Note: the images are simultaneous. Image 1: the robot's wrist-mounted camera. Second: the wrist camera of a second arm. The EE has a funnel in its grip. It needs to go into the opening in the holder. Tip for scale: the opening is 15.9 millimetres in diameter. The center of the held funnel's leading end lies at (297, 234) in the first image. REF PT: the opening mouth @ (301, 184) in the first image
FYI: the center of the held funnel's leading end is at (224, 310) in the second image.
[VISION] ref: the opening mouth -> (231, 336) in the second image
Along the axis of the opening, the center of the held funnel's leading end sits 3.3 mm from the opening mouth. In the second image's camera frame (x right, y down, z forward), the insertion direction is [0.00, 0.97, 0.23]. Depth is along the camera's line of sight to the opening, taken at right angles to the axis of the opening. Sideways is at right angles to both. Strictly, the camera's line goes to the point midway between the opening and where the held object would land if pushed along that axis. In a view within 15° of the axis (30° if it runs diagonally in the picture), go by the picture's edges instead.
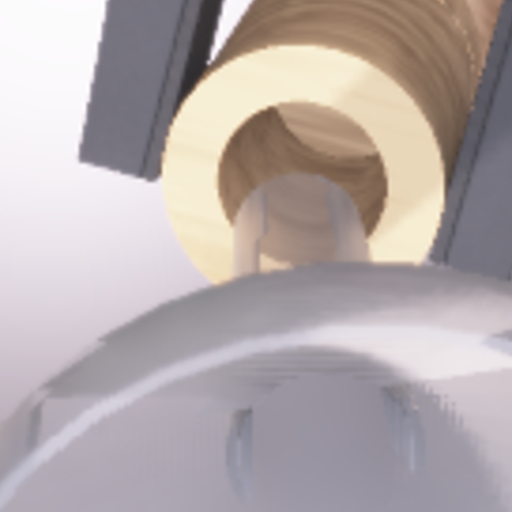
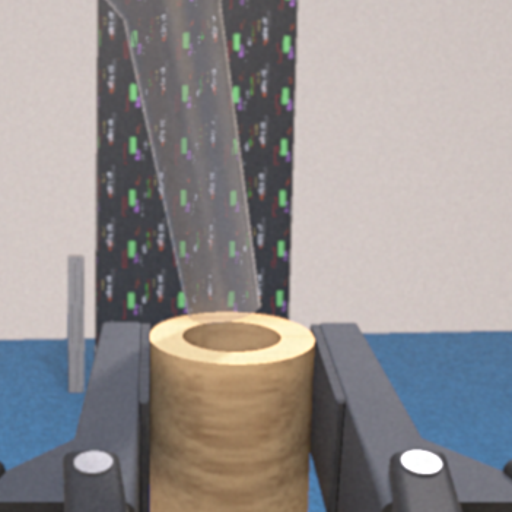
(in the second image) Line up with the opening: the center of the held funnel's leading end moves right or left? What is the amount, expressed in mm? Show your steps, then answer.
Tip at (224, 310), opening at (231, 336)
Gap along the axis ≈ 3.3 mm
Pushed straight in, it lands at (223, 329)
Its miss has a component of 7.9 px left
Scale that way ≈ 6.18 px/mm
Offset = 7.9 / 6.18 = 1.3 mm
Answer: right, 1.3 mm
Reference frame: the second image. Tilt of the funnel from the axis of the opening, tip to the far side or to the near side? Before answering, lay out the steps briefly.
If it were straight, the funnel would be seen about 73° from end-on
It's seen about 71° from end-on
Its rear end leans 73 - 71 = 2° to the near side, so its tip points to the far side
Answer: far side
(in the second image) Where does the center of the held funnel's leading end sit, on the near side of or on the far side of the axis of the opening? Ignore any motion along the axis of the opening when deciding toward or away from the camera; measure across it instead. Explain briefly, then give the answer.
The second image: tip at (224, 310), opening at (231, 336)
The first image: tip at (297, 234), opening at (301, 184)
Let g be the gap along the axis, d the offset away from the second image's camera, and s the offset to the right in the second image
s ≈ -1.3 mm
In the second image it looks 4.2 mm out along the axis: 0.95 g + 0.31 d = 4.2
In the first image it looks 4.3 mm out along the axis: 0.34 g + 0.94 d + 0.08 s = 4.3
Solving: g = 3.3 mm, d = 3.5 mm
Answer: far side
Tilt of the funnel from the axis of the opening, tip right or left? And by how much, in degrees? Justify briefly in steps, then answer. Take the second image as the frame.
Tip at (224, 310)
30 mm back along its center line: (192, 129)
If it were straight, that would be at (227, 125)
The difference has a component of 34.3 px left
At about 6.43 px/mm, that's 34.3 / 6.43 = 5.3 mm
Its rear end leans asin(5.3 / 30) = 10° that way, so its tip points right
Answer: right, 10°
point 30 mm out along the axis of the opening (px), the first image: (249, 298)
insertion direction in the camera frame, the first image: [0.19, -0.36, 0.91]
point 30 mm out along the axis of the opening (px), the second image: (235, 149)
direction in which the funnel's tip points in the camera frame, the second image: [0.18, 0.95, 0.26]
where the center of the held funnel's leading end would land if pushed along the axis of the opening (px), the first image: (302, 222)
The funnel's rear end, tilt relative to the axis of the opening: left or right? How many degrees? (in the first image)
right, 10°
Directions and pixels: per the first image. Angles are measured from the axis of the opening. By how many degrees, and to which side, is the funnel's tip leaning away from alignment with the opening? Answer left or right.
10 degrees, left
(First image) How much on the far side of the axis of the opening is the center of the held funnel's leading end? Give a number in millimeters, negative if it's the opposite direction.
3.4
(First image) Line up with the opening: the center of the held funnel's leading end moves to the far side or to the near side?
near side
